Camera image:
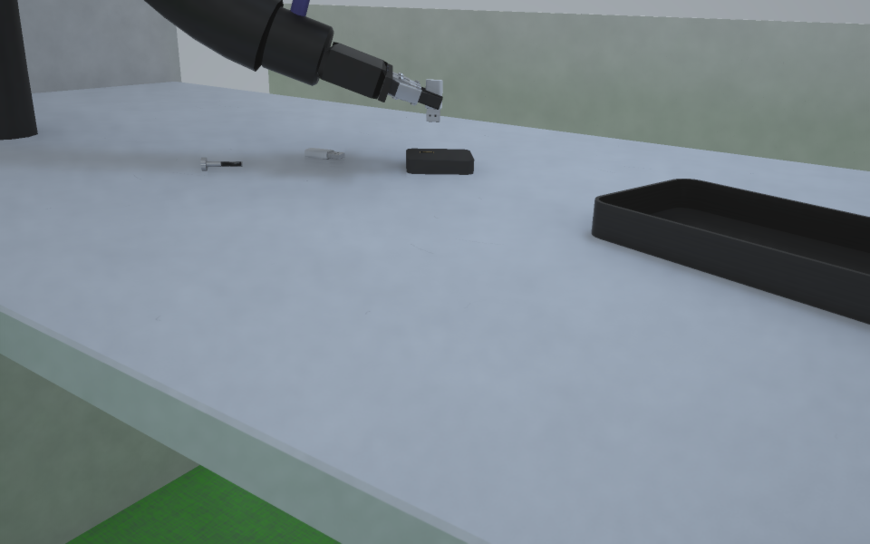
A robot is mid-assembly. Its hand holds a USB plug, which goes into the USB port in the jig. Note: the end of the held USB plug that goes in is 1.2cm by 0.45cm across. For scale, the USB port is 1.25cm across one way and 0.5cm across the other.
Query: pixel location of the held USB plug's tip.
x=433, y=121

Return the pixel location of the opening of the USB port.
x=426, y=152

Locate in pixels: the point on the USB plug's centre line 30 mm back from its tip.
x=434, y=88

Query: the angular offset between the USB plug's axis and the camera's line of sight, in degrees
82.9°

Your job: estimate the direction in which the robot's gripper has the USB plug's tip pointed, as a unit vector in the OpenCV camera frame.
[-0.03, 0.95, 0.32]

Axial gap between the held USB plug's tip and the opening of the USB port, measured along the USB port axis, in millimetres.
28.9 mm

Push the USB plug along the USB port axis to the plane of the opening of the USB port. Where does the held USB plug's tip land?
x=432, y=152

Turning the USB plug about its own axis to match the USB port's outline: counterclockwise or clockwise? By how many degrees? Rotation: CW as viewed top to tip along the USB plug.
Can't tell exactly from this view: somewhere between 11.0° clockwise and 25.0° counterclockwise. I'd look again from closer, or from another side.

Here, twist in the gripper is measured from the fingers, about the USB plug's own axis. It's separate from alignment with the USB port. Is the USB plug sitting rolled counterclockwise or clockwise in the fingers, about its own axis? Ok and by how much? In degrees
Unclear from this view: probably between 31.0° clockwise and 6.0° counterclockwise. I'd look again from closer, or from another side.

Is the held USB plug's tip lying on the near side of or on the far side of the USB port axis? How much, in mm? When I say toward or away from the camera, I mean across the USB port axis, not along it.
Hard to tell from this view: probably between 12.0 mm to the near side and 8.0 mm to the far side. I'd look again from closer, or from another side.

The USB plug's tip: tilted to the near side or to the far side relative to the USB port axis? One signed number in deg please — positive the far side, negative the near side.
-1.7

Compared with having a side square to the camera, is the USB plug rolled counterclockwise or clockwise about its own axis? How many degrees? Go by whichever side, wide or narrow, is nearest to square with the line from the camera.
Hard to tell from this view: somewhere between 31.0° clockwise and 5.0° counterclockwise. A closer look or another angle would help.
